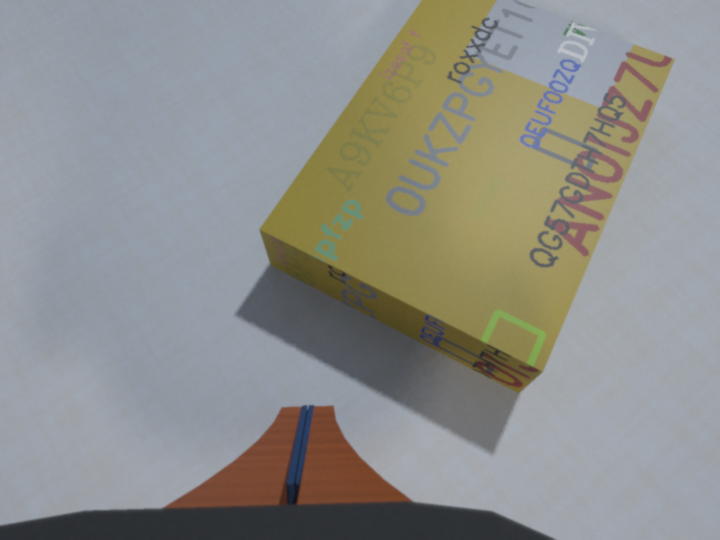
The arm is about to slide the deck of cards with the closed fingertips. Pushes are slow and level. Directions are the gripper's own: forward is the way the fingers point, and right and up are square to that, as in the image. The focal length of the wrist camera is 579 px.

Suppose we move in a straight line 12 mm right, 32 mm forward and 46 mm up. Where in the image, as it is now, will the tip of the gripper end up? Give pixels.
(359, 214)

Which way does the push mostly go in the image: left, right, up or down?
up

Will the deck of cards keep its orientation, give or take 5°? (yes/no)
no
